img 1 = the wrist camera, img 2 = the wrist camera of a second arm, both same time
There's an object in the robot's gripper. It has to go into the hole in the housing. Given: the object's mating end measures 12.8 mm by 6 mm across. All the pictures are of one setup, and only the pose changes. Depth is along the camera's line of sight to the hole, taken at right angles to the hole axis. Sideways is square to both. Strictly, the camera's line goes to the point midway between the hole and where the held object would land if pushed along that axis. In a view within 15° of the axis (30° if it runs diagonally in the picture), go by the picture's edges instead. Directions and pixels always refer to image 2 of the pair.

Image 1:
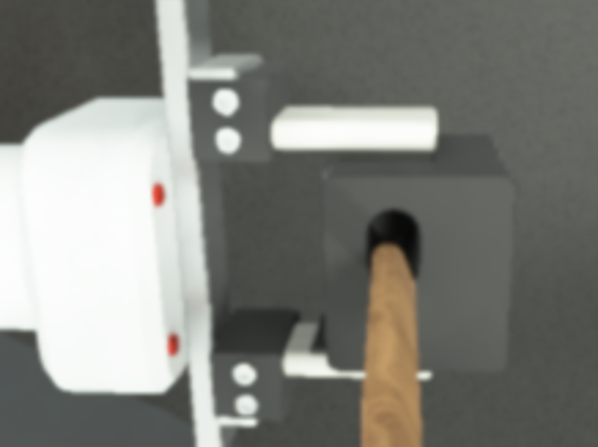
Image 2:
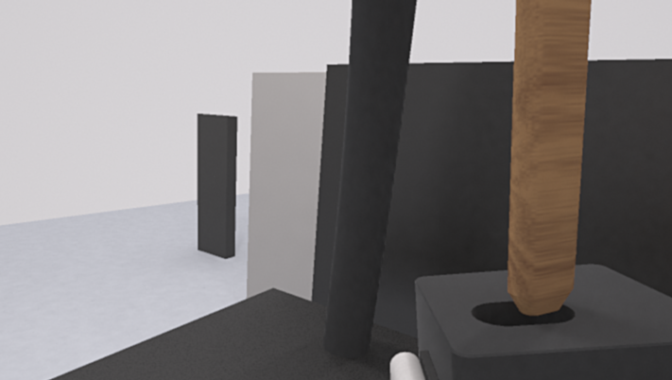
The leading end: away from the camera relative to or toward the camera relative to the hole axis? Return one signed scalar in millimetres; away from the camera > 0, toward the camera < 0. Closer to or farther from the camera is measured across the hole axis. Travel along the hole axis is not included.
+1.4
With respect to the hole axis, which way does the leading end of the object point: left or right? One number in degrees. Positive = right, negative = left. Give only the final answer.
-1.9
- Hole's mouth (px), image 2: [521, 312]
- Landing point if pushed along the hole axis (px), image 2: [539, 310]
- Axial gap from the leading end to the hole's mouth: 0.3 mm

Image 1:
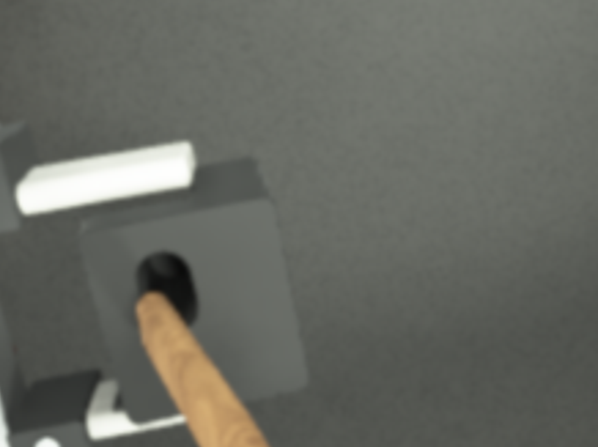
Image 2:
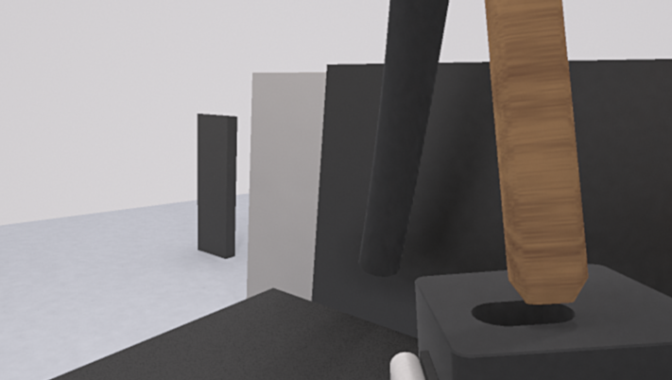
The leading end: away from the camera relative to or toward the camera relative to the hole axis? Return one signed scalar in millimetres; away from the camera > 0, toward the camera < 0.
-2.2
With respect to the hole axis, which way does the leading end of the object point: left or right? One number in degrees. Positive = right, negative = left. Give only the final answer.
+4.8
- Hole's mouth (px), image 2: [521, 312]
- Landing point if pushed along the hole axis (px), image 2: [549, 319]
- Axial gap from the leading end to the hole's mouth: 3.2 mm

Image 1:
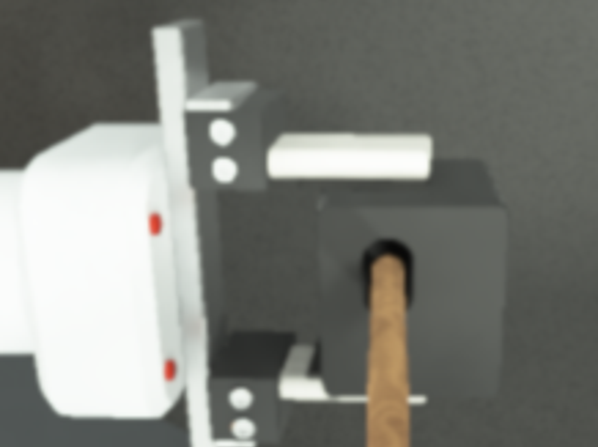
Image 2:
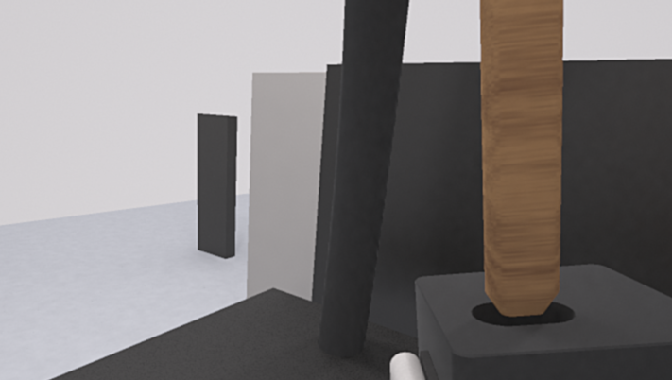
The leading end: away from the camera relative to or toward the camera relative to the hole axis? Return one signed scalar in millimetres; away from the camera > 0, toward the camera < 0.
0.0
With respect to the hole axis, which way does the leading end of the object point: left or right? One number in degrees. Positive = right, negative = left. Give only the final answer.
0.0
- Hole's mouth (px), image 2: [521, 312]
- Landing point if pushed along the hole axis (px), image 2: [521, 312]
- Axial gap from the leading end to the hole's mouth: 0.1 mm
